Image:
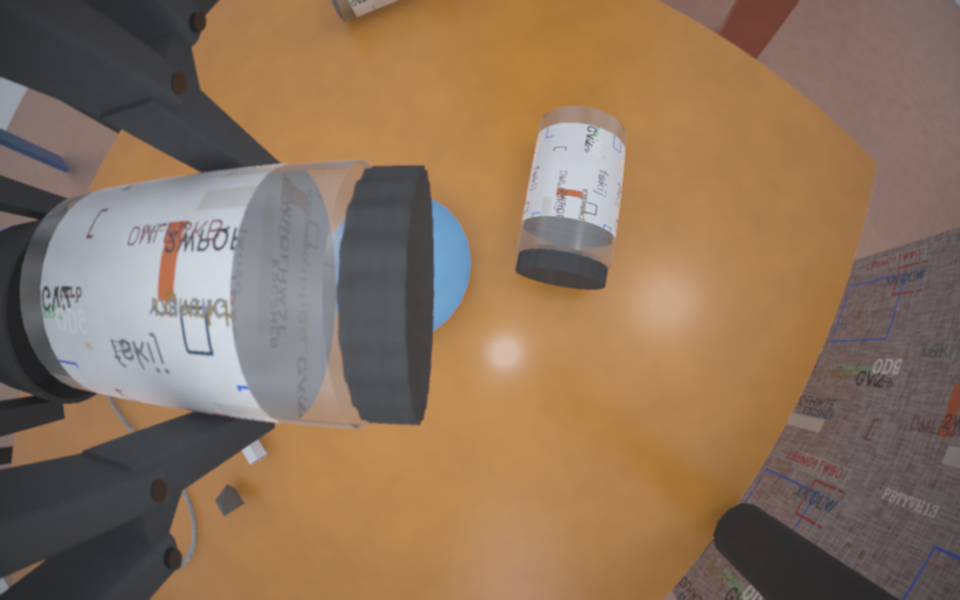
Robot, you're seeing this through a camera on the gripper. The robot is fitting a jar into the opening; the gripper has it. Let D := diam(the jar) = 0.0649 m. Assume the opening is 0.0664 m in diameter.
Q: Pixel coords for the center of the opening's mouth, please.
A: [74, 309]
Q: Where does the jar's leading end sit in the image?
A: [91, 291]
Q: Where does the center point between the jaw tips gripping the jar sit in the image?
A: [250, 295]
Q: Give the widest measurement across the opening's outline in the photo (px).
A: 178 px
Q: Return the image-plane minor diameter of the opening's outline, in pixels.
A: 123 px
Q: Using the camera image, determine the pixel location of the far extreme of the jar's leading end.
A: [146, 294]
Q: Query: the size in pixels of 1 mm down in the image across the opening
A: 2.7
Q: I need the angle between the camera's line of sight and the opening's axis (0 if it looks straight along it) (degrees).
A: 36 degrees
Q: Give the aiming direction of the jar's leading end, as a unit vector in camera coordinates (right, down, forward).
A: [-1.00, -0.01, -0.03]
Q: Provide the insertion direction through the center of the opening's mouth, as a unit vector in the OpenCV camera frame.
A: [-1.00, -0.02, -0.02]
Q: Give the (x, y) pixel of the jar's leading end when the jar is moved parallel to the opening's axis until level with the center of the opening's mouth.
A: [61, 291]
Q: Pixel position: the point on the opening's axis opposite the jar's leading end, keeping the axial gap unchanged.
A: [105, 311]
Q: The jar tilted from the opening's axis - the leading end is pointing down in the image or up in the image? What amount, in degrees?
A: 0 degrees
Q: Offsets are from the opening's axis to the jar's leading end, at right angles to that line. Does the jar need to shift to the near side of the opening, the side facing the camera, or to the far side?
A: far
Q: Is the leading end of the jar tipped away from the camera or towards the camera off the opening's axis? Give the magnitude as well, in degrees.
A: 0 degrees
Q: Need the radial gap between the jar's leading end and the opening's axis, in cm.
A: 1.0 cm
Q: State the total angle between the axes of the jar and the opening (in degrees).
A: 0 degrees
